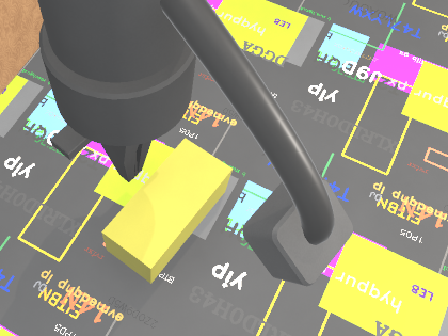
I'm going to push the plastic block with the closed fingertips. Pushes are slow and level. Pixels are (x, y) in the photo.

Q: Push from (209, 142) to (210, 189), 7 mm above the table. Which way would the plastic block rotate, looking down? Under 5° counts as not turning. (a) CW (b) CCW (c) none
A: a
